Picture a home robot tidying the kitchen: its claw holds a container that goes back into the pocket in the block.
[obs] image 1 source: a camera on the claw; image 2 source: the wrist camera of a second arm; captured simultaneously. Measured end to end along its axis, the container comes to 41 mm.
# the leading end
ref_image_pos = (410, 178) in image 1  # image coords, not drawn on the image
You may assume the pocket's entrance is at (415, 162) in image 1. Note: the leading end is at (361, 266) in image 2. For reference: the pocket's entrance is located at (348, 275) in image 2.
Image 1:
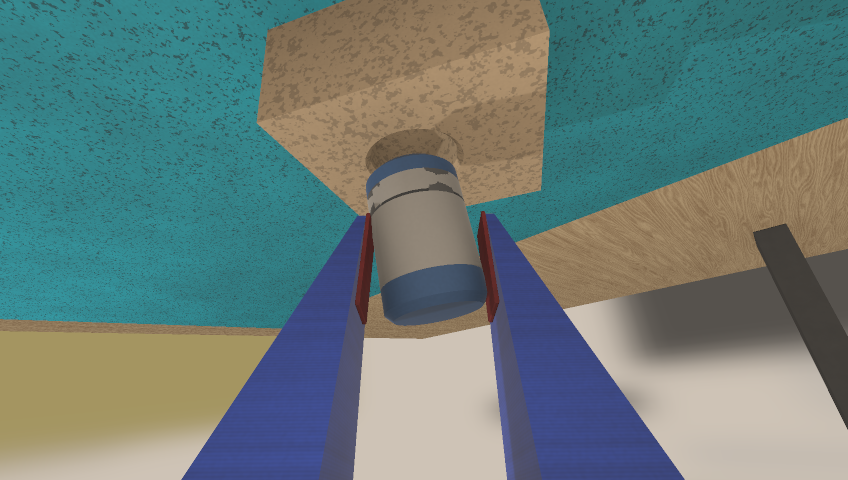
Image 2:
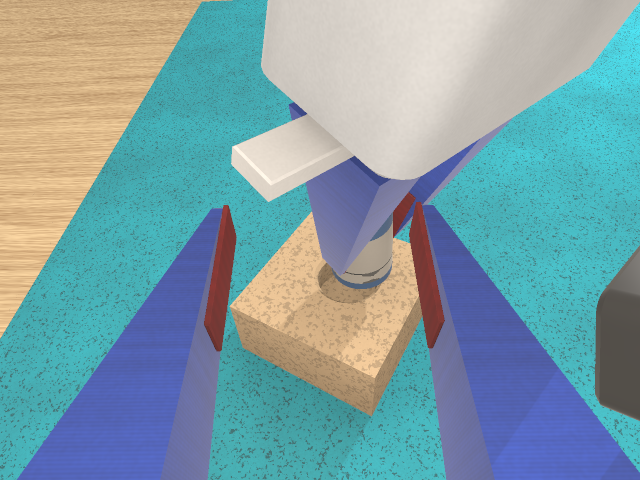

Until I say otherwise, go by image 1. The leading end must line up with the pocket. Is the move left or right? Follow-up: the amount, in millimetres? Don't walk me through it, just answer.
Right, 1.9 mm
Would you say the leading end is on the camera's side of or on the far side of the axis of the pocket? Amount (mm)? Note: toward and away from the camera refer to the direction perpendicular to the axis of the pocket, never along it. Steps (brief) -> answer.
Image 1: leading end at (410, 178), pocket at (415, 162)
Image 2: leading end at (361, 266), pocket at (348, 275)
Let g be the gap along the axis, d the offset away from image 1's camera, and s the offset to the right in image 1
s ≈ -1.9 mm
In image 1 it looks 4.5 mm out along the axis: 0.82 g + 0.58 d + 0.01 s = 4.5
In image 2 it looks 6.1 mm across the axis (right is positive): -0.73 d - 0.68 s = 6.1
Solving: g = 10.2 mm, d = -6.6 mm
Answer: Camera's side, 6.6 mm
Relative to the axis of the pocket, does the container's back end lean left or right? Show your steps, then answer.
Leading end at (410, 178)
30 mm back along its center line: (430, 272)
If it were straight, that would be at (419, 274)
The difference has a component of 11.1 px right
At about 3.77 px/mm, that's 11.1 / 3.77 = 2.9 mm
Its back end leans asin(2.9 / 30) = 6° that way, so its leading end points left
Answer: Right
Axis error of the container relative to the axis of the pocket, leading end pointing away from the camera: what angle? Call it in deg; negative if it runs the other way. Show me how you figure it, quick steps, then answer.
If it were straight, the container would be seen about 57° from end-on
It's seen about 57° from end-on
Its back end leans 57 - 57 = 0°
Answer: 0
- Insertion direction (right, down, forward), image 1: [-0.09, -0.92, 0.38]
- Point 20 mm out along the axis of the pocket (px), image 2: (348, 246)
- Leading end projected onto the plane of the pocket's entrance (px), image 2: (361, 280)
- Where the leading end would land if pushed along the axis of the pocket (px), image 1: (407, 150)
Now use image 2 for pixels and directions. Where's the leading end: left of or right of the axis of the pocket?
Right
